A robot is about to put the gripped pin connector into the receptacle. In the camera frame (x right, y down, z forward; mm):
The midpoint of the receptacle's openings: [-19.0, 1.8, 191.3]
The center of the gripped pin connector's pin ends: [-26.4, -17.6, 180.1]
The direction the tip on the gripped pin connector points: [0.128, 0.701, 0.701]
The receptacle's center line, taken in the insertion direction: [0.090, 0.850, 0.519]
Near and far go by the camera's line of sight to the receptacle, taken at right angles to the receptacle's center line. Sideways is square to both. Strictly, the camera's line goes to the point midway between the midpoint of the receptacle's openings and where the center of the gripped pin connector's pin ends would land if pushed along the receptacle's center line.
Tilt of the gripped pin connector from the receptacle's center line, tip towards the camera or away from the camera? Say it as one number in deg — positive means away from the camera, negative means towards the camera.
13

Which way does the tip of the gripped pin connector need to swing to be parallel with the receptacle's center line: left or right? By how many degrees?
Left, 5°

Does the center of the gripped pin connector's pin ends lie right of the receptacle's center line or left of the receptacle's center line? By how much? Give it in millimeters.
Left, 5 mm

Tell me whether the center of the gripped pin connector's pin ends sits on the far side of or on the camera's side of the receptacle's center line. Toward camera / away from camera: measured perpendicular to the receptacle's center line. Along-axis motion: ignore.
Far side
